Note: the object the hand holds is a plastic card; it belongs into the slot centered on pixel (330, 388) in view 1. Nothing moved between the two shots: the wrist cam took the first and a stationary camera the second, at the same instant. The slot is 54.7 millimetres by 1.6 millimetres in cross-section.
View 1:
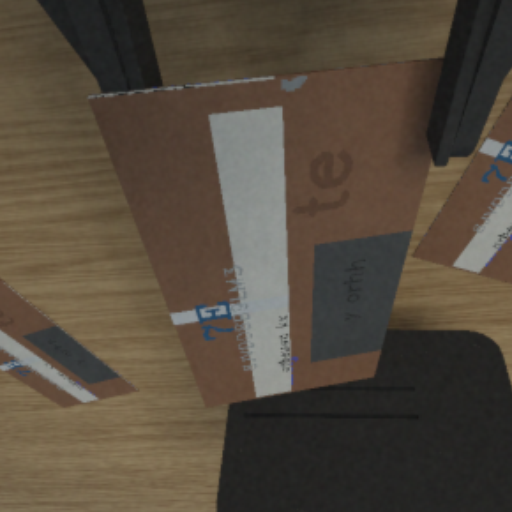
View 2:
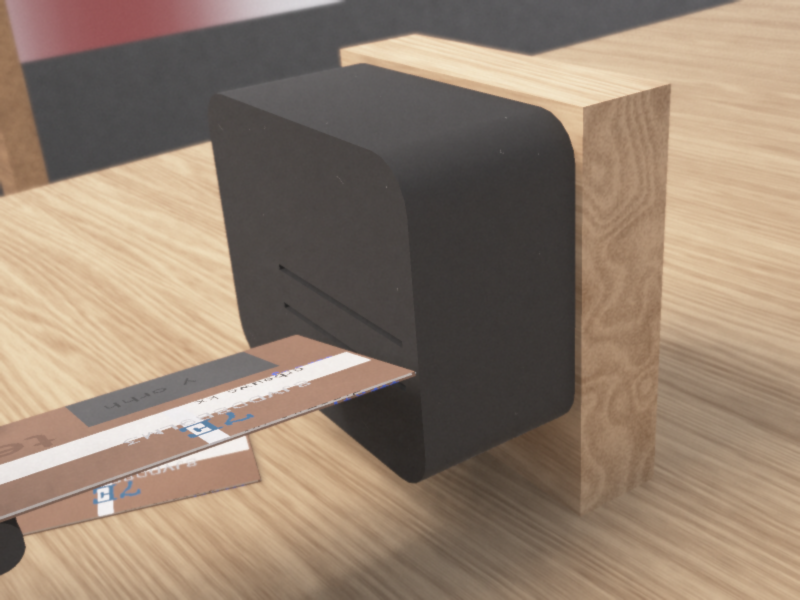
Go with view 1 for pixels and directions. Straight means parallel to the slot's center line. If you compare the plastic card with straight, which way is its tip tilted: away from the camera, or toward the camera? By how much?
Away from the camera, 1.8 degrees
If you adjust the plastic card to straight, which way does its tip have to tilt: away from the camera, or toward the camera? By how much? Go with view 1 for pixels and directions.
Toward the camera, 1.8 degrees
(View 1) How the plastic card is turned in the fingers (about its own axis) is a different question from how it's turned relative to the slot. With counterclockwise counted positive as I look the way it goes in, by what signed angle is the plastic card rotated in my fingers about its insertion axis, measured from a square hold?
12.2°
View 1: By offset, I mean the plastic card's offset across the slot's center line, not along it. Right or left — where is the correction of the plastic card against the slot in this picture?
Right
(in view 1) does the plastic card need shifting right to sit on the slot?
yes
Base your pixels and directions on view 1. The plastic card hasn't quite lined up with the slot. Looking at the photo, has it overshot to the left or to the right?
It has overshot to the left.
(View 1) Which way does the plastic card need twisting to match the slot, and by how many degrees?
Clockwise, 13.5°
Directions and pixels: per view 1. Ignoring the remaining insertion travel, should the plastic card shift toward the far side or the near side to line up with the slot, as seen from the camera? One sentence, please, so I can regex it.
It should shift toward the far side.
